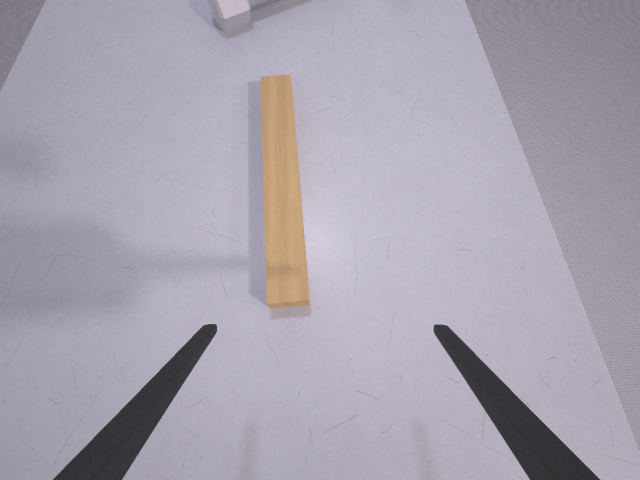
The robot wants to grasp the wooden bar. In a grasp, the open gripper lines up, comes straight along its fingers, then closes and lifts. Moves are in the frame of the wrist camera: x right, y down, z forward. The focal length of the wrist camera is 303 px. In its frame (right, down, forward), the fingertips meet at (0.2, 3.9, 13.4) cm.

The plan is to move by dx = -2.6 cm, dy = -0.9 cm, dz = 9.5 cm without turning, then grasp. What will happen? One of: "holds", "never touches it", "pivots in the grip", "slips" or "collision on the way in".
holds

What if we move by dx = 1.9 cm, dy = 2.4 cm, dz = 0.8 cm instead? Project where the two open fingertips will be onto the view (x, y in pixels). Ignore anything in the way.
(261, 373) and (466, 374)

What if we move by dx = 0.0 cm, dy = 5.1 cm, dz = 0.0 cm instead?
(217, 441) and (433, 443)
